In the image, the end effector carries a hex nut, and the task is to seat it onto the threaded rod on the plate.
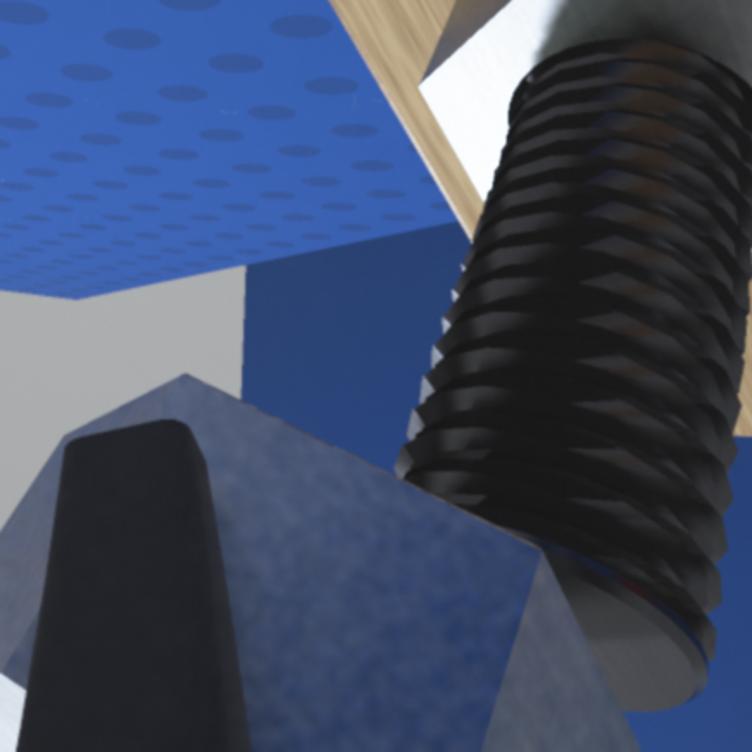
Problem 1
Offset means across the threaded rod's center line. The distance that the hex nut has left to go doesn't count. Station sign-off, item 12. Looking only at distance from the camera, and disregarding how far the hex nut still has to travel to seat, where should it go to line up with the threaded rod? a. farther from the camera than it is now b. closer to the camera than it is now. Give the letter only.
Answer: a
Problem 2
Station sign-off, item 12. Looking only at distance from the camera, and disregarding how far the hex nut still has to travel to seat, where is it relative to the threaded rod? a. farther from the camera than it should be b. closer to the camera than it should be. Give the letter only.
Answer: b
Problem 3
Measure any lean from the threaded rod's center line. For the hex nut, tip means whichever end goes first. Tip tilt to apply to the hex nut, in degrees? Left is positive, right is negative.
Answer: +4.0°
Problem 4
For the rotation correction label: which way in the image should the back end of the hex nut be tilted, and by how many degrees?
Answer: Right, 4.0°
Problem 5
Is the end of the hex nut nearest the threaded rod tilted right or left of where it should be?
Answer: right
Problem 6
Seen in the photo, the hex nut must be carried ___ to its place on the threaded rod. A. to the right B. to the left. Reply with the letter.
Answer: A
